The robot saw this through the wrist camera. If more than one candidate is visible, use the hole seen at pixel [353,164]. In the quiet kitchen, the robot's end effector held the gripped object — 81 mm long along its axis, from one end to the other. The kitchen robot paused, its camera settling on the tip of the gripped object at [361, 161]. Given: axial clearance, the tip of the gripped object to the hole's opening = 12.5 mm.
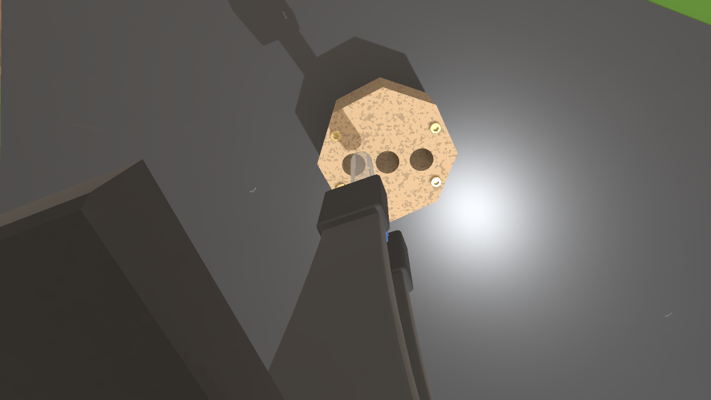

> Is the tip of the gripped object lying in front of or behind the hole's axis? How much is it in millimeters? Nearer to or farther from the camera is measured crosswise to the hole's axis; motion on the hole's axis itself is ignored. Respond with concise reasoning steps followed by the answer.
Tip at [361, 161], hole at [353, 164]
Gap along the axis ≈ 12.5 mm
Pushed straight in, it lands at [361, 154]
Its miss has a component of 11.0 px toward the viewer
Scale that way ≈ 1.84 px/mm
Offset = 11.0 / 1.84 = 6.0 mm
Answer: in front, 6.0 mm

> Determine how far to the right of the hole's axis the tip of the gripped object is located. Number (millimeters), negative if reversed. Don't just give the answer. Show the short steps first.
Tip at [361, 161], hole at [353, 164]
Gap along the axis ≈ 12.5 mm
Pushed straight in, it lands at [361, 154]
Its miss has a component of 7.4 px to the right
Scale that way ≈ 1.92 px/mm
Offset = 7.4 / 1.92 = 3.9 mm
Answer: 3.9
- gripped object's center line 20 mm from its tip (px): [362, 174]
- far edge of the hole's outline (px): [353, 175]
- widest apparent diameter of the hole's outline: 24 px
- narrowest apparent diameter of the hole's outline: 22 px
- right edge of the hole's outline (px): [365, 165]
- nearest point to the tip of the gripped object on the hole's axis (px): [353, 172]
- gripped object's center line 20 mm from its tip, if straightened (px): [361, 175]
